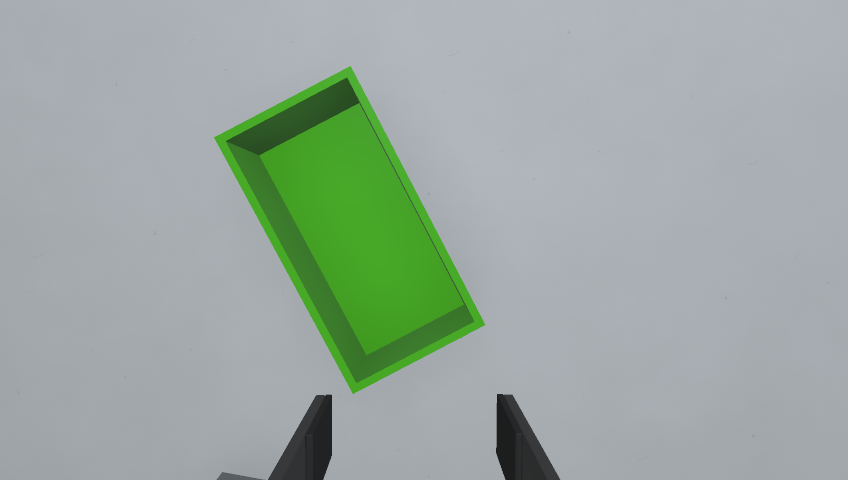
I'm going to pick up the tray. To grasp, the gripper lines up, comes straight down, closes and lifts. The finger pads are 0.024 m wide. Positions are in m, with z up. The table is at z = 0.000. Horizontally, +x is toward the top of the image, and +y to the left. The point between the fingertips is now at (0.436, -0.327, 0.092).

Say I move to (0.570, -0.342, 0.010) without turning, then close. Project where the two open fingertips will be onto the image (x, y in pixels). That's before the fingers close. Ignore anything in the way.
(385, 120) and (496, 121)

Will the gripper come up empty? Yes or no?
Yes

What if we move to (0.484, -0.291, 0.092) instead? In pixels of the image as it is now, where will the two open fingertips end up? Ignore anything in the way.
(234, 299) and (401, 299)

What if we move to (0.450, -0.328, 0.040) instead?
(354, 347) and (478, 347)

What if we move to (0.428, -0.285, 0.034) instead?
(271, 387) and (393, 387)

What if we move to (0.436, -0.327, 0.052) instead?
(348, 384) and (480, 384)

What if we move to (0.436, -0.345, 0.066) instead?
(382, 396) and (523, 395)

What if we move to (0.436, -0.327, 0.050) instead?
(349, 383) and (479, 382)
